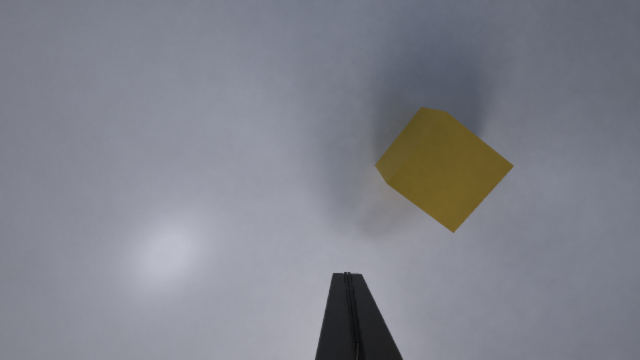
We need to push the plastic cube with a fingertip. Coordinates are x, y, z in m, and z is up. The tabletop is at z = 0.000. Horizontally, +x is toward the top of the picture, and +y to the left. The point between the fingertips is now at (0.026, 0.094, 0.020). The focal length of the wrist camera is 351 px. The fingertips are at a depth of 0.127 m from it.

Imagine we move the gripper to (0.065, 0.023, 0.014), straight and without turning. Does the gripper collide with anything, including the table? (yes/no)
yes

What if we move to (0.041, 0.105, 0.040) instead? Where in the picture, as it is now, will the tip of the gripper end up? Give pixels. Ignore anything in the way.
(313, 270)

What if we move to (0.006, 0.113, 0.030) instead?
(292, 348)

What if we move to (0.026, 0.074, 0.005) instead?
(394, 260)

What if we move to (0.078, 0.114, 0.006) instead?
(292, 132)

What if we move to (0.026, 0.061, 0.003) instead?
(424, 258)
